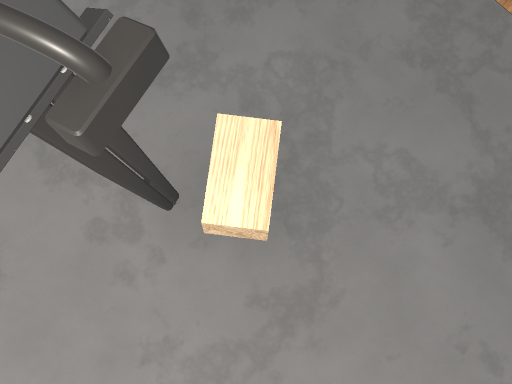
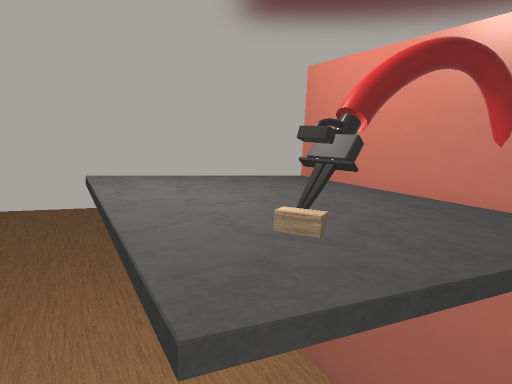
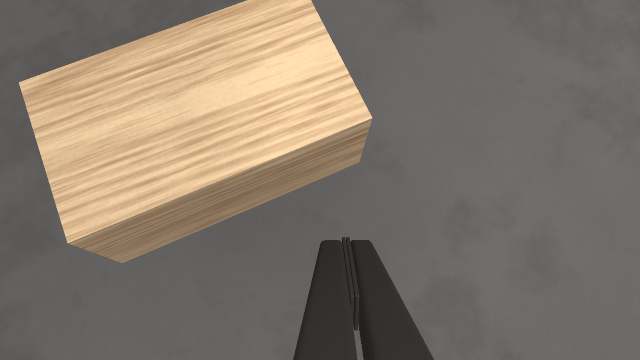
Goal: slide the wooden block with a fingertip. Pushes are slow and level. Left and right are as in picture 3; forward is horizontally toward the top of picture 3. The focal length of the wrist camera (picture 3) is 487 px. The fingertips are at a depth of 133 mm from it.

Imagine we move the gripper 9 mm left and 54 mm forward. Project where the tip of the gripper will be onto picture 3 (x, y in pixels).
(313, 75)

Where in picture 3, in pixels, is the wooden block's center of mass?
(208, 127)

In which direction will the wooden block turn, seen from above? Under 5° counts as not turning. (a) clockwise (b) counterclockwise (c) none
b

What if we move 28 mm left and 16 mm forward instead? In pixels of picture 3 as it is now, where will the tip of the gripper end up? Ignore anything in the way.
(243, 194)
